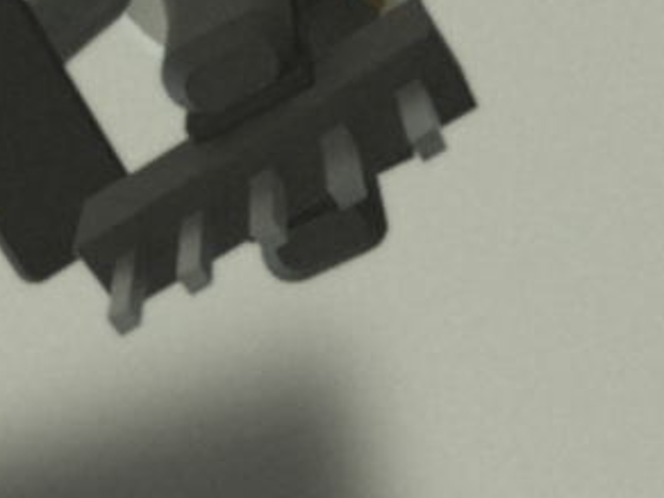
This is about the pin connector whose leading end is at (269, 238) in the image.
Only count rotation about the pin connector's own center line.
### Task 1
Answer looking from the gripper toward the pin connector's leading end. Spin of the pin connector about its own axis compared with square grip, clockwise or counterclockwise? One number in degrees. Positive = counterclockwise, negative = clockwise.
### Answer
-5.3

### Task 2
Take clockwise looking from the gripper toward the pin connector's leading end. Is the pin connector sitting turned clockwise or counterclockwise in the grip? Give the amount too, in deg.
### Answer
clockwise, 5.3°
